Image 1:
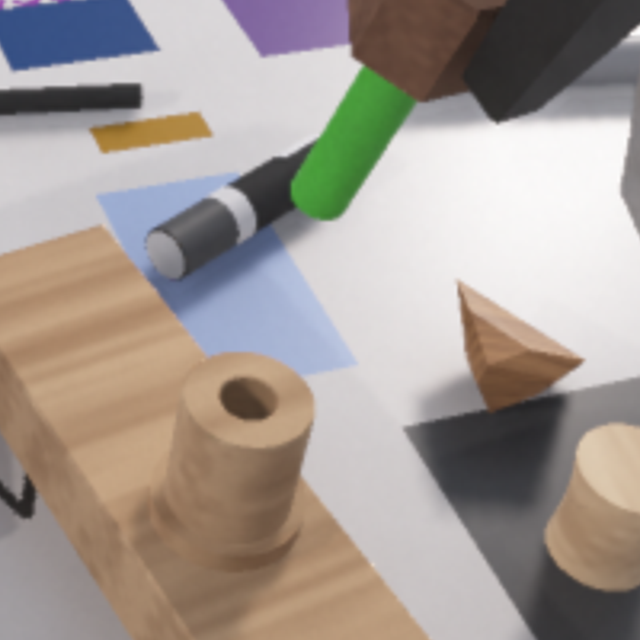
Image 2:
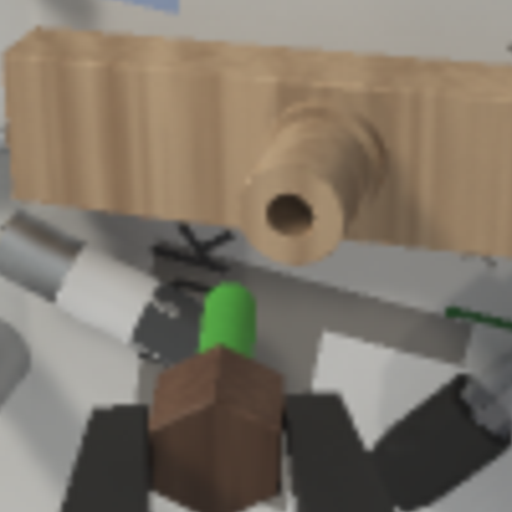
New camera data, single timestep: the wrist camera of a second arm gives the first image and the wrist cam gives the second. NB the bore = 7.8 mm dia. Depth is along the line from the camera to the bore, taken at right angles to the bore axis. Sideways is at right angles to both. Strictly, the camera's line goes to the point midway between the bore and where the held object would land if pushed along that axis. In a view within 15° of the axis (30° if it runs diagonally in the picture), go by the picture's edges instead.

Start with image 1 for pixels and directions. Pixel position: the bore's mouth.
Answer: (248, 398)
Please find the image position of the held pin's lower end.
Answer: (319, 196)
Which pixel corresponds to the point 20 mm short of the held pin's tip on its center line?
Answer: (386, 89)
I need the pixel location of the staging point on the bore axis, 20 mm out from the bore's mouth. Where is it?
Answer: (272, 290)
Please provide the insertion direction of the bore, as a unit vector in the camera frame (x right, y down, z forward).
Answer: [-0.06, 0.75, 0.66]
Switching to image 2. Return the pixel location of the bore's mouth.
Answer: (289, 216)
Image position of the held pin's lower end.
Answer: (230, 307)
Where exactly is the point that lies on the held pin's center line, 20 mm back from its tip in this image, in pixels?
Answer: (224, 375)
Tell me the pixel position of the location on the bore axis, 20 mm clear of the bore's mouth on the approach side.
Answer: (254, 273)
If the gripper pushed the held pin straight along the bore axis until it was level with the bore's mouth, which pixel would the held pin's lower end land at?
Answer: (297, 200)
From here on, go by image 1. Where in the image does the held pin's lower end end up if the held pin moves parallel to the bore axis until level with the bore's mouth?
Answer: (272, 397)
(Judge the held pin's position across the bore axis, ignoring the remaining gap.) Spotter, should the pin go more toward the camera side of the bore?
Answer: Yes
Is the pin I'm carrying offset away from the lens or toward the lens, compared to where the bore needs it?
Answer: It's offset away from the lens.
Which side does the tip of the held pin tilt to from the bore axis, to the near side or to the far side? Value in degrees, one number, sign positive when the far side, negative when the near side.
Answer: 9
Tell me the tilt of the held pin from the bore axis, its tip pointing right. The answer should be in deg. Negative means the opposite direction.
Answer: -13
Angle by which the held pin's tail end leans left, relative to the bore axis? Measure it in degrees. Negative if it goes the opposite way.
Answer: -13
